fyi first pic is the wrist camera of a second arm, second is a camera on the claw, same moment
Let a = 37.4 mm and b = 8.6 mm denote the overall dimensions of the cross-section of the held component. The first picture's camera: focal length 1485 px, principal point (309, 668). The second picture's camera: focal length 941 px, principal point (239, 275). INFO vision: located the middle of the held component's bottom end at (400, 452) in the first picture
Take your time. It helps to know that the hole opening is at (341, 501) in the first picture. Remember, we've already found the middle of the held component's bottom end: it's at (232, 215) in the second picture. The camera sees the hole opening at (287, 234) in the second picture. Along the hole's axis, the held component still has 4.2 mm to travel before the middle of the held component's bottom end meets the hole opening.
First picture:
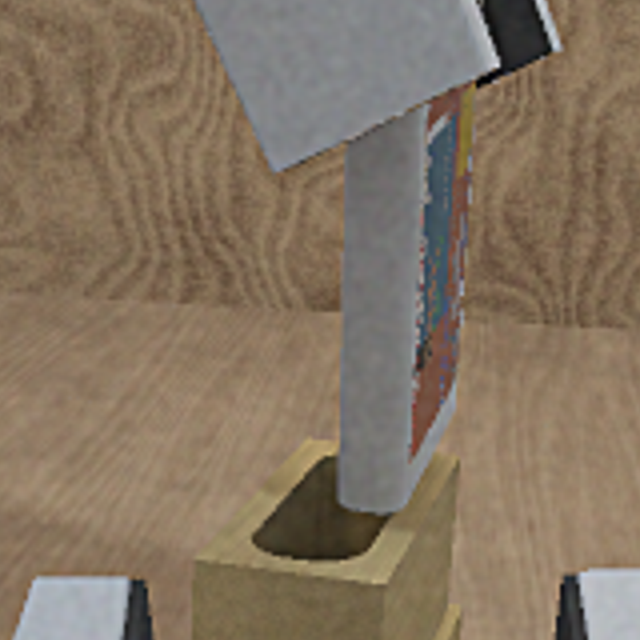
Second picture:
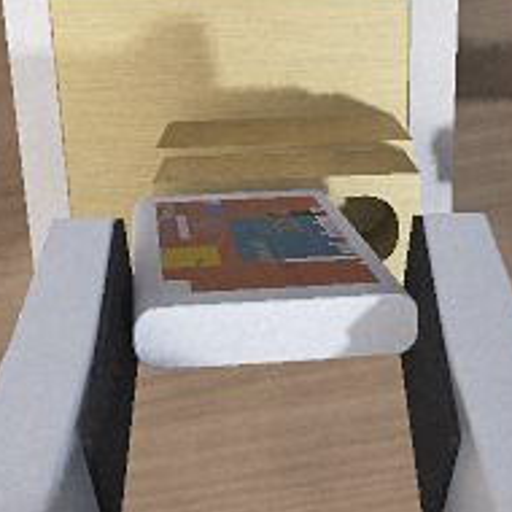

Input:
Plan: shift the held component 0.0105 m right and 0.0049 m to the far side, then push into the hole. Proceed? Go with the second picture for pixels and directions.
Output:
Not yet. Swing the held component's back end 8° left, pivoting on its tip. Then make that move, and guide it straight in.
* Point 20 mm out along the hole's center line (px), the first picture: (349, 344)
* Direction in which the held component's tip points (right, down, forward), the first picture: [-0.01, 0.84, 0.54]
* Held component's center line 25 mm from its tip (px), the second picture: (247, 254)
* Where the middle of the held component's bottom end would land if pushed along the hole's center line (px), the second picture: (233, 209)
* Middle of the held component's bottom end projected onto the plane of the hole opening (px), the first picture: (398, 482)
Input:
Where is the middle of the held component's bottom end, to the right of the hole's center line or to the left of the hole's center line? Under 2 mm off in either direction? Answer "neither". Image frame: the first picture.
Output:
Right
